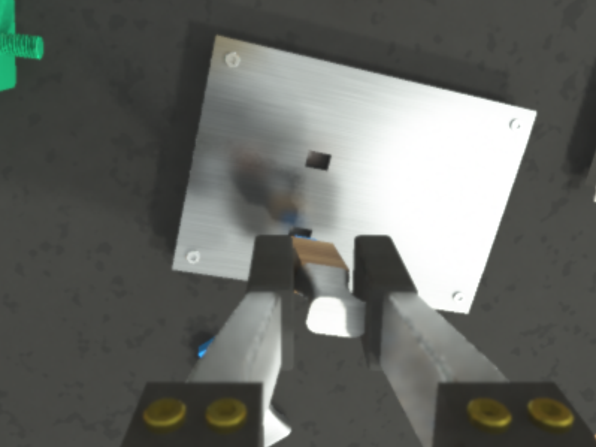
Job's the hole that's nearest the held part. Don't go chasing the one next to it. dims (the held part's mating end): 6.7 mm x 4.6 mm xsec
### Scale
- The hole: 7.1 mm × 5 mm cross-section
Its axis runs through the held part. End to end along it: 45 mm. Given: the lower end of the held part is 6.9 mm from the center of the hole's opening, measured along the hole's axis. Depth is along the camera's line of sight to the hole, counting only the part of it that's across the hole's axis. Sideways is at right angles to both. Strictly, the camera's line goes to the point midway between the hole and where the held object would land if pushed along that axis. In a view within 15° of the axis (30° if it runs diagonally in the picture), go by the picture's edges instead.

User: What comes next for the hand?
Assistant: It's lined up and straight, so guide it straight in.

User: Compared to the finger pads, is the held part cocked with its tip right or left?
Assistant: Left

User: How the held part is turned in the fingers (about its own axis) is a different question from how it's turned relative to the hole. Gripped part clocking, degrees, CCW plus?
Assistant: -13°

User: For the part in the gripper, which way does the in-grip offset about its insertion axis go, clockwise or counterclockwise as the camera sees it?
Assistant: clockwise

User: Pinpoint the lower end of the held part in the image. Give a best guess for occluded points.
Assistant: (303, 243)

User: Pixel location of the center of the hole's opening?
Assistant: (299, 235)

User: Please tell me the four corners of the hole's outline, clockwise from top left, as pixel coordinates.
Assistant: (290, 226), (312, 230), (308, 244), (287, 241)

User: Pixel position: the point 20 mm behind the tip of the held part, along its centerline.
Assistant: (317, 271)

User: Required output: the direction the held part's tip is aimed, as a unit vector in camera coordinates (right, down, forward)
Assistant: [-0.15, -0.28, 0.95]

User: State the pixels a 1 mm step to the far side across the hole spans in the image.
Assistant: 2.9

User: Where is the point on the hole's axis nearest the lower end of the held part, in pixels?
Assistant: (303, 243)

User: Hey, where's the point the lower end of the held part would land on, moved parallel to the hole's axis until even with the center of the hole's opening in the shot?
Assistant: (300, 235)

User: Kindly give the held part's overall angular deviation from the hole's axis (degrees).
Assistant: 0°
